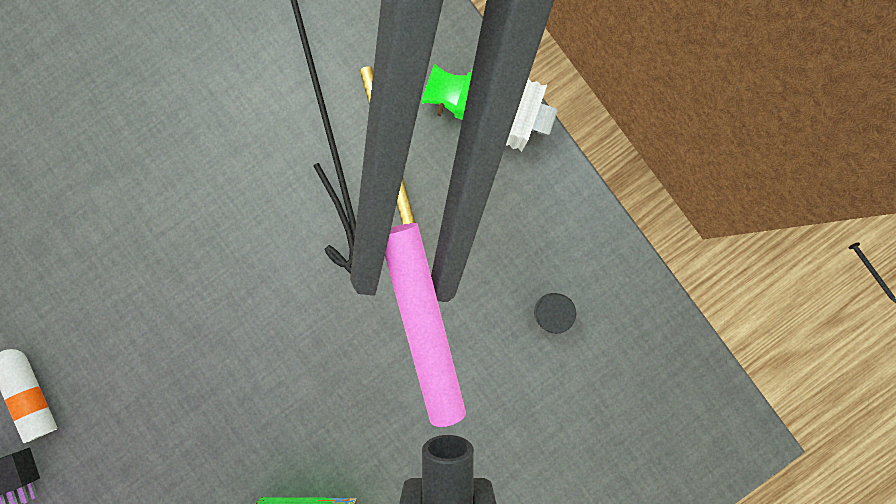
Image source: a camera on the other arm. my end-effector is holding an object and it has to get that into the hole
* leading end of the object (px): [447, 416]
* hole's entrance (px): [447, 447]
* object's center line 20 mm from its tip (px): [428, 342]
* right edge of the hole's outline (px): [467, 447]
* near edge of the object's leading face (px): [448, 426]
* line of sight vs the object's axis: 62.0 deg
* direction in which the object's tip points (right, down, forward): [0.23, 0.95, 0.22]
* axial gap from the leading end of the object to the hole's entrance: 8.5 mm
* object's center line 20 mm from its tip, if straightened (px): [448, 339]
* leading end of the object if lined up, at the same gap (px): [447, 416]
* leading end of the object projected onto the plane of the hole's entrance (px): [447, 447]
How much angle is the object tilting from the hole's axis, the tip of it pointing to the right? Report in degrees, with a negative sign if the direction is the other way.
13.6
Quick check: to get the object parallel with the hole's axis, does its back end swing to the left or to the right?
right
